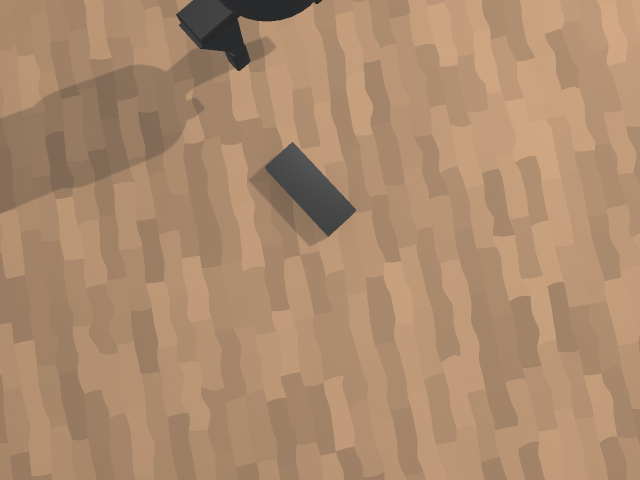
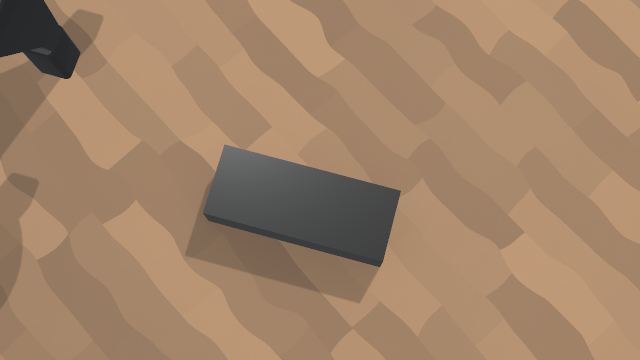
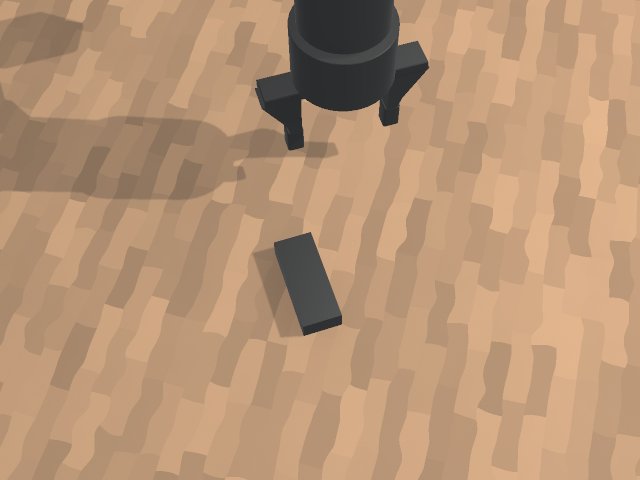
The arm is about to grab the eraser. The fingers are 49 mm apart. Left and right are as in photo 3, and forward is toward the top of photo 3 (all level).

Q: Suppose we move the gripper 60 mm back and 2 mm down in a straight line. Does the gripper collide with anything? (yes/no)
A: no
